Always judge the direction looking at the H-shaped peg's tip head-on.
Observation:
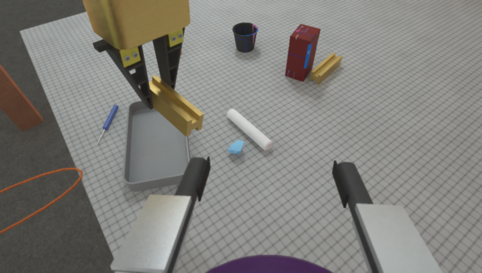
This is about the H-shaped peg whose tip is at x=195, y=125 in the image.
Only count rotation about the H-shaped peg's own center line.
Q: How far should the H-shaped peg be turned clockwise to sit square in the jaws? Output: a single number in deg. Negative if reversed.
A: -9
